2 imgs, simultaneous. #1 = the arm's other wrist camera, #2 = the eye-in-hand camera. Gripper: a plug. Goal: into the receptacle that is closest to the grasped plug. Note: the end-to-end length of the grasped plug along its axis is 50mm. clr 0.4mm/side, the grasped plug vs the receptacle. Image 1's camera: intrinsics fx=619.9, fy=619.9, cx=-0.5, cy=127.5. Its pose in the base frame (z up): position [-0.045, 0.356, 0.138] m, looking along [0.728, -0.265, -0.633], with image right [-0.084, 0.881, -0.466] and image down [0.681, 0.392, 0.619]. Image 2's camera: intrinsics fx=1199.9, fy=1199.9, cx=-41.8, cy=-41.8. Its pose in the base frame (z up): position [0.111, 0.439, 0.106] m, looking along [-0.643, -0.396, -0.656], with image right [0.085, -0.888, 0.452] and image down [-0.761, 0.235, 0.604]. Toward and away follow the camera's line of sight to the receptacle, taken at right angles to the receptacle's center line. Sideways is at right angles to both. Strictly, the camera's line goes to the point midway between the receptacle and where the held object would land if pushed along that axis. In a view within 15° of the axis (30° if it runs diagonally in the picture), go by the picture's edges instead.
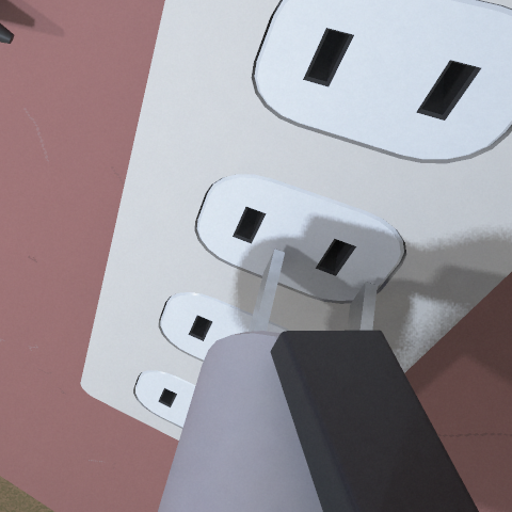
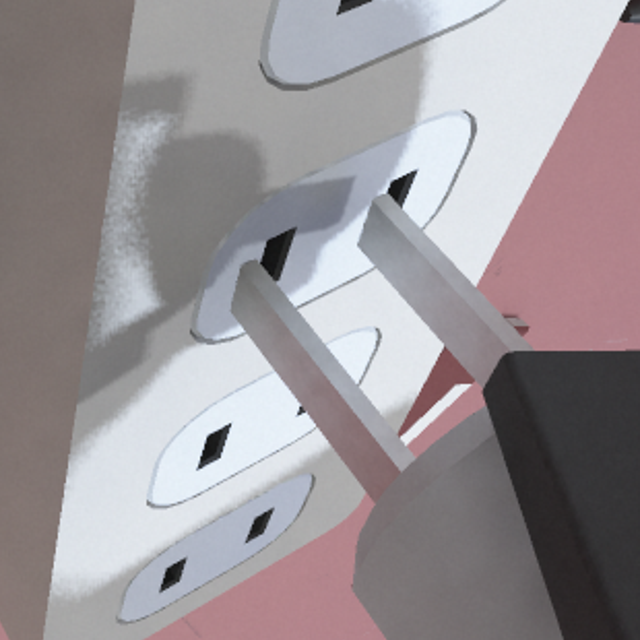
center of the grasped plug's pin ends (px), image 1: (318, 276)
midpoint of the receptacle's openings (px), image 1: (291, 241)
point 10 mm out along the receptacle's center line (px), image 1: (279, 292)
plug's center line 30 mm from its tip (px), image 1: (283, 466)
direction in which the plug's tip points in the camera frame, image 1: [0.47, -0.62, 0.63]
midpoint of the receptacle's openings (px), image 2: (334, 231)
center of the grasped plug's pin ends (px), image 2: (305, 248)
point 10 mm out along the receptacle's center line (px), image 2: (419, 327)
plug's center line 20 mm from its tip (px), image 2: (494, 472)
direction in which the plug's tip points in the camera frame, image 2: [-0.45, -0.60, 0.66]
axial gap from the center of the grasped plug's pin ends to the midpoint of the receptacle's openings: 1.8 mm
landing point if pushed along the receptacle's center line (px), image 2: (291, 231)
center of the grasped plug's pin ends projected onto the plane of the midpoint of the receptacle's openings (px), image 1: (319, 267)
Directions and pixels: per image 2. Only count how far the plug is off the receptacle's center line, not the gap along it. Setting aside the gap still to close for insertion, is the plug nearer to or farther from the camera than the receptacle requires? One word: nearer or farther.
nearer
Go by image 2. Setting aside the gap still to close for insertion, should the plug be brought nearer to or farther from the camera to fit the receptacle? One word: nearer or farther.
farther
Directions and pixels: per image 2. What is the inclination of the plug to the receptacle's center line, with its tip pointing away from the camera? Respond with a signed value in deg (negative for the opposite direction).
0
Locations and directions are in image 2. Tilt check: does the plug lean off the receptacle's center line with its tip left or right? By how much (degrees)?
0°
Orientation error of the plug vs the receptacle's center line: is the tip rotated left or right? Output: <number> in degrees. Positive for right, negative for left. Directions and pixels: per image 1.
0
